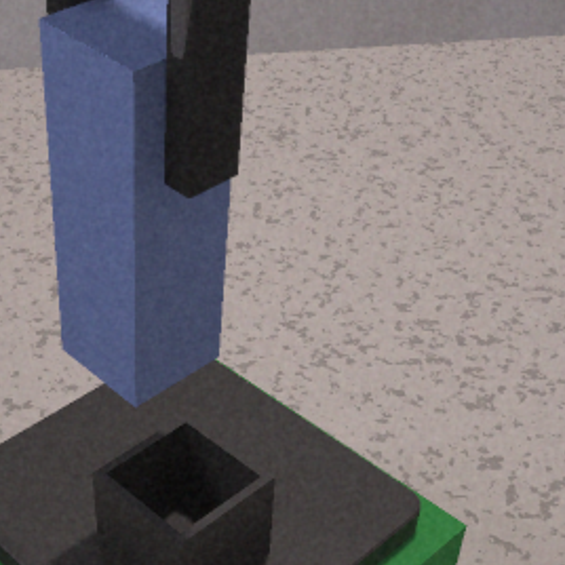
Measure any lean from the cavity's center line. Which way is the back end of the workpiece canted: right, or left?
It's canted right.
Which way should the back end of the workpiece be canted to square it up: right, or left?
It should be canted left.
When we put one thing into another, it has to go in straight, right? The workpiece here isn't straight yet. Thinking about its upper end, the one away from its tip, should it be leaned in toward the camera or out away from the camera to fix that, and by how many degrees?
Out away from the camera, 2.3 degrees.
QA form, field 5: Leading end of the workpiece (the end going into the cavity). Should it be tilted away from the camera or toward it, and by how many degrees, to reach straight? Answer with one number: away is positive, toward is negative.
-2.3°
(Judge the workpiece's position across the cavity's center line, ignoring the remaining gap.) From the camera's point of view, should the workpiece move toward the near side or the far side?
Toward the near side.
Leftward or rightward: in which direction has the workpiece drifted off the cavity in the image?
Leftward
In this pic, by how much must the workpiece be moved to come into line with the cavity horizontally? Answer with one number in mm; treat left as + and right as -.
-10 mm
